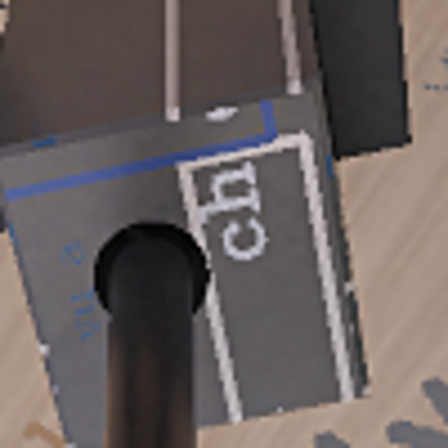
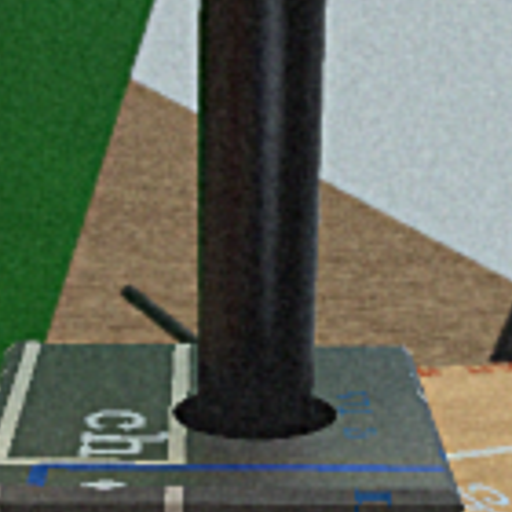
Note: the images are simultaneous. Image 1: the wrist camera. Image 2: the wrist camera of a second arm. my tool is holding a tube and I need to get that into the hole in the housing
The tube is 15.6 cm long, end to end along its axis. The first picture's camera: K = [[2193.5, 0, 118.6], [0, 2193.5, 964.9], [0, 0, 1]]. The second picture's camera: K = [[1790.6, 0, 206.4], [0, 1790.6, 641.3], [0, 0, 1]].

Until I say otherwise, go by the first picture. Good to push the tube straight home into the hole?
Yes. It's lined up and straight, so slide it straight in.
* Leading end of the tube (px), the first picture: [151, 278]
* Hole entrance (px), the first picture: [151, 277]
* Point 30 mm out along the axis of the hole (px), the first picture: [150, 421]
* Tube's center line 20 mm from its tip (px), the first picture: [150, 370]
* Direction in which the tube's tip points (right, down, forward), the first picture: [0.02, -0.67, 0.74]
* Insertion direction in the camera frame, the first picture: [0.02, -0.67, 0.74]
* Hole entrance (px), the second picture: [254, 412]
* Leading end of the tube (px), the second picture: [254, 410]
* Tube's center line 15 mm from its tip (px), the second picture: [258, 202]
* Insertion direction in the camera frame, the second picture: [-0.01, 0.90, 0.43]
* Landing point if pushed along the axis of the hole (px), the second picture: [254, 412]
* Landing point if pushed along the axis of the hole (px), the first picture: [151, 277]
